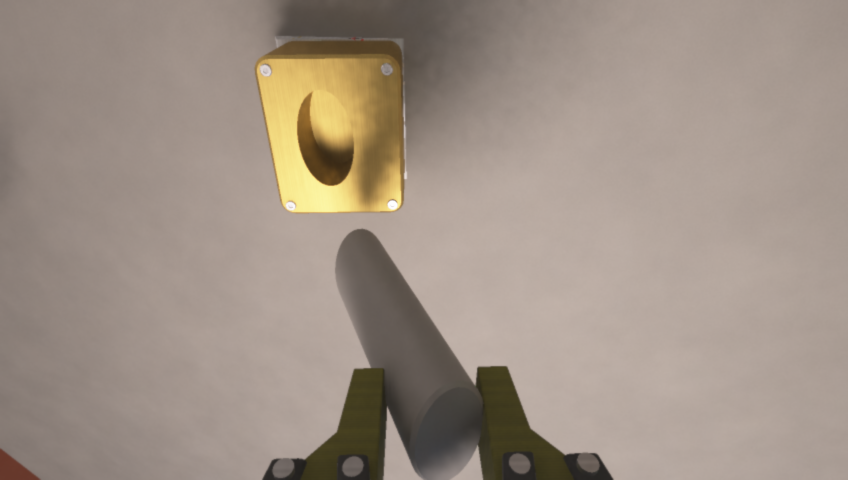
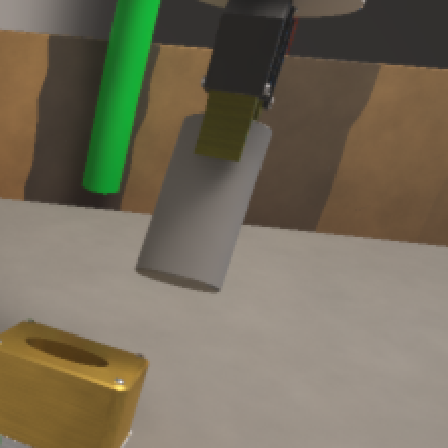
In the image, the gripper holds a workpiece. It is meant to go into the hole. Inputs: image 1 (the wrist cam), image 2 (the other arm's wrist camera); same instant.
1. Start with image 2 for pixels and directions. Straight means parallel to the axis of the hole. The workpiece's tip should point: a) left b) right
b
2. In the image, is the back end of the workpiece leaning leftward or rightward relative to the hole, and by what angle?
Rightward, 3°
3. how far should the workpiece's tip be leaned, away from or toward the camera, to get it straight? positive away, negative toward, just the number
+22°
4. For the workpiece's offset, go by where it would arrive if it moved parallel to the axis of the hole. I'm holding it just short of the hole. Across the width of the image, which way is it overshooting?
To the right.
